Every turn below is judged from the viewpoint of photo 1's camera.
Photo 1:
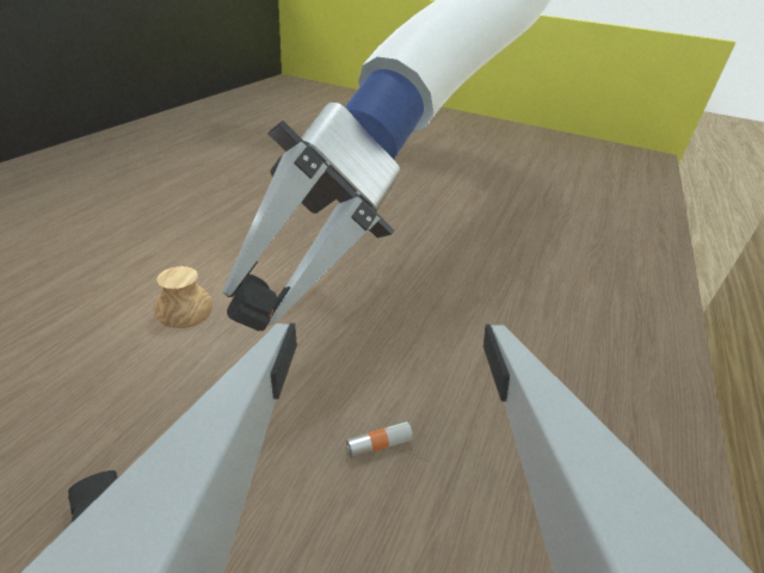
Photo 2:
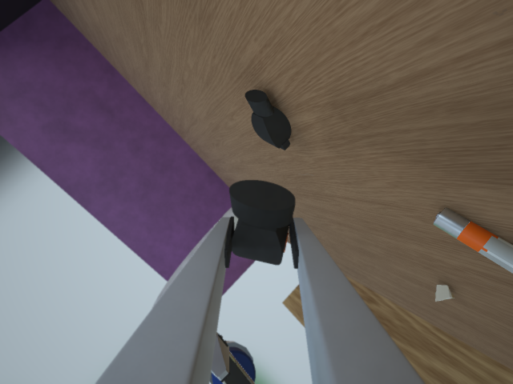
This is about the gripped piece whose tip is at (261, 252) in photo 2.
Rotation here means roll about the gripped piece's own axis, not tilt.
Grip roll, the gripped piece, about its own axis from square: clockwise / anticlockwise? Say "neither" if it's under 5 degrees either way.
Anticlockwise
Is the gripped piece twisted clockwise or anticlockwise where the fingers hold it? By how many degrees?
Anticlockwise, 13 degrees
